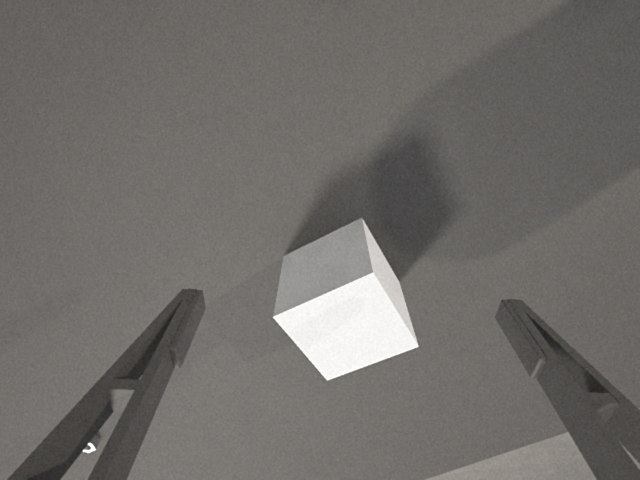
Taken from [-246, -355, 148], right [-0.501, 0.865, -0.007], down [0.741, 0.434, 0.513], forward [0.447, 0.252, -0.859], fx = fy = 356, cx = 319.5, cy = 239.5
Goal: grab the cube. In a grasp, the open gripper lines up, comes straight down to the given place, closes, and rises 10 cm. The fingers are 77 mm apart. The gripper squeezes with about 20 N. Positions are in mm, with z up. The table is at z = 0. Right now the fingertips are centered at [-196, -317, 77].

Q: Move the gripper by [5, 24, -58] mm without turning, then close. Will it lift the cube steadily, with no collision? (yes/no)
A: no

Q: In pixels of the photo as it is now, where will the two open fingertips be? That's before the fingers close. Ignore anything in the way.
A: [294, 239] and [474, 245]
